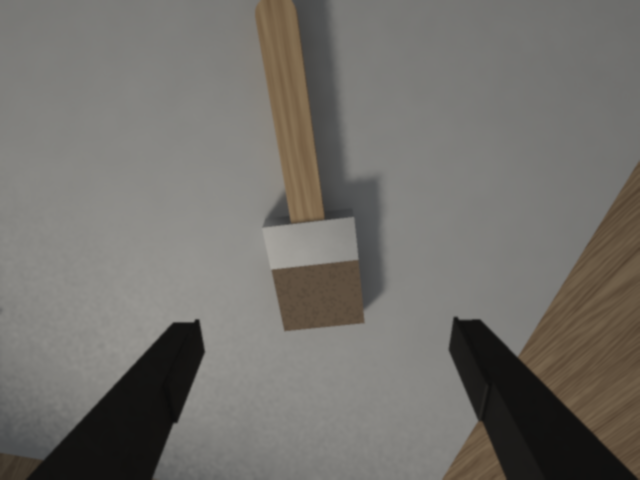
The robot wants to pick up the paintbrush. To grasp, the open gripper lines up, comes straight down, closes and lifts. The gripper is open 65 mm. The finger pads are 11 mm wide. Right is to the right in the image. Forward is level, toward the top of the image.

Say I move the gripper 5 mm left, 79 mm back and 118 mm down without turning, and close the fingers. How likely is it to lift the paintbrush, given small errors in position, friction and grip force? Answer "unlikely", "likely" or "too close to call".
likely

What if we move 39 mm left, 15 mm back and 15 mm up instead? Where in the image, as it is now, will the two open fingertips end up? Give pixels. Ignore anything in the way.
(34, 423) and (299, 422)

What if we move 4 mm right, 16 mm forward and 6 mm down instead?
(218, 272) and (469, 269)

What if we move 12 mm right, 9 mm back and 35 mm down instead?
(266, 292) and (452, 290)

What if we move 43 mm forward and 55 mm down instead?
(230, 131) and (421, 129)
